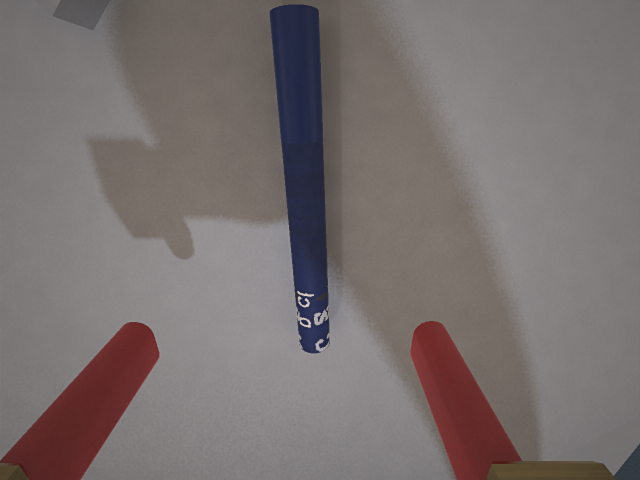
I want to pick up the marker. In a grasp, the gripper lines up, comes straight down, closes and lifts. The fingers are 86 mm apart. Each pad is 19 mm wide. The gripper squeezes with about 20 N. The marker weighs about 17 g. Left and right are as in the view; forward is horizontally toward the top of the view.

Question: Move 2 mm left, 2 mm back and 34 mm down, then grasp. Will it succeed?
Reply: No.

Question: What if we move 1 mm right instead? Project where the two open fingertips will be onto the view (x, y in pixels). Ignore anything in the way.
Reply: (161, 341) and (414, 341)

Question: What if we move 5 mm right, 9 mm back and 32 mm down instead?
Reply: (208, 305) and (398, 305)

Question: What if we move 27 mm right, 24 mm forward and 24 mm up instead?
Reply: (196, 339) and (570, 338)

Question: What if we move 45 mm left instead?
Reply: (26, 342) and (279, 341)

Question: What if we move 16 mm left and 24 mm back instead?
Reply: (128, 391) and (358, 391)

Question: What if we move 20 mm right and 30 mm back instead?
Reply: (229, 402) and (454, 401)
